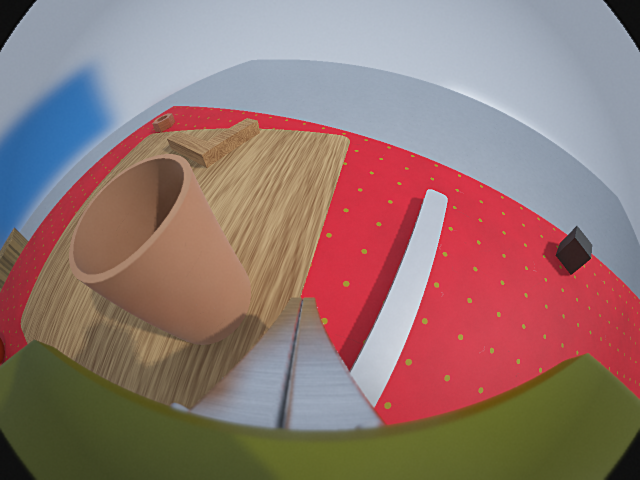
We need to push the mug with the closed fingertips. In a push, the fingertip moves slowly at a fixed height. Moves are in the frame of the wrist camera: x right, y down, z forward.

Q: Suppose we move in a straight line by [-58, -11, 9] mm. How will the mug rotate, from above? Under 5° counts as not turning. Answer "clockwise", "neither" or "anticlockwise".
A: neither

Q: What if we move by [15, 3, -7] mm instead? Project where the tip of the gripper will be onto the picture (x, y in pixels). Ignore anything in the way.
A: [334, 317]

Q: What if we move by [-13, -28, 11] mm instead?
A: [279, 252]
